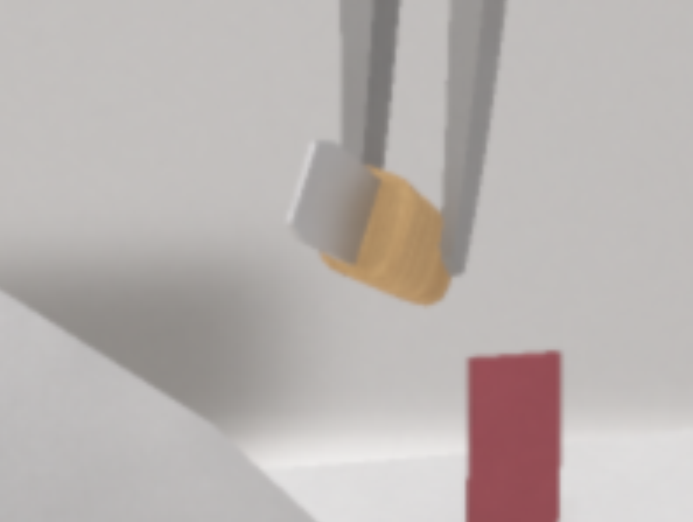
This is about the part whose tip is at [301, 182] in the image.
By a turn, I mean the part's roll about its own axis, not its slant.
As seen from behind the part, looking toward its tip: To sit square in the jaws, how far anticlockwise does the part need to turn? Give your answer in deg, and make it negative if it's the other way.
-18
